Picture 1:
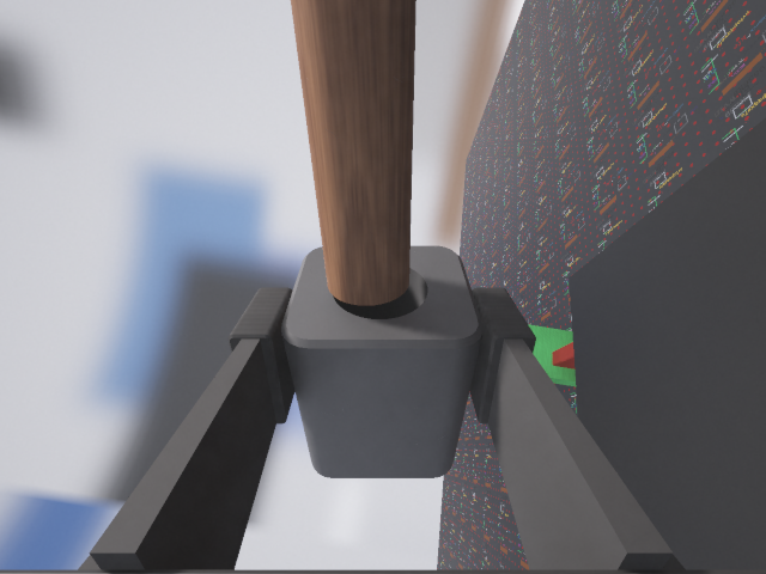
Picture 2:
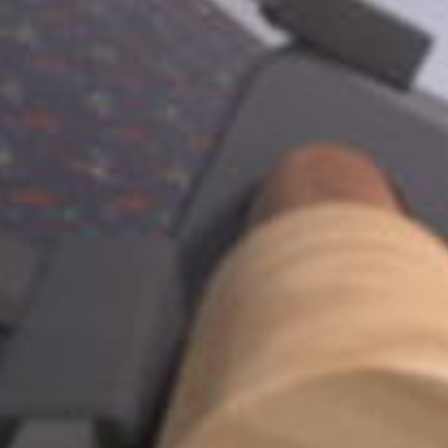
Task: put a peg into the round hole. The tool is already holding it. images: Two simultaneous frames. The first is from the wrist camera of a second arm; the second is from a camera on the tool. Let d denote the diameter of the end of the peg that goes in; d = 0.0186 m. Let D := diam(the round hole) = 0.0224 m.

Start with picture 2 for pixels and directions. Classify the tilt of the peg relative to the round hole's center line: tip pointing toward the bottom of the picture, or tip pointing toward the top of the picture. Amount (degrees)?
0.0°
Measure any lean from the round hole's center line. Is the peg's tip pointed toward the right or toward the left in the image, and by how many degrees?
Toward the left, 2.7°
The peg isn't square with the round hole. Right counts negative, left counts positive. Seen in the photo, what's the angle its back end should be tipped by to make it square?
2.7°
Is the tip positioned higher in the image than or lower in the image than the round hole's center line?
Higher
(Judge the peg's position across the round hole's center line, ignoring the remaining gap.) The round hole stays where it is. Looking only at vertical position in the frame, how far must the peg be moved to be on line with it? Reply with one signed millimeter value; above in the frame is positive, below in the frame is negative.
-2.9 mm
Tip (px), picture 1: (368, 280)
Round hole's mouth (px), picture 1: (380, 287)
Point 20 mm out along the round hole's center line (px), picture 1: (379, 208)
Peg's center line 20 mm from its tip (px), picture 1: (364, 196)
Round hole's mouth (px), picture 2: (324, 236)
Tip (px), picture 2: (322, 217)
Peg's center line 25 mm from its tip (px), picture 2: (327, 256)
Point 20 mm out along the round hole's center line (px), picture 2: (319, 267)
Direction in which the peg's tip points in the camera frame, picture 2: [-0.06, -0.18, 0.98]
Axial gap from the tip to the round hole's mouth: 2.9 mm
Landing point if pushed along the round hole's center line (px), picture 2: (323, 213)
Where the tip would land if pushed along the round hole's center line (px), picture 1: (368, 291)
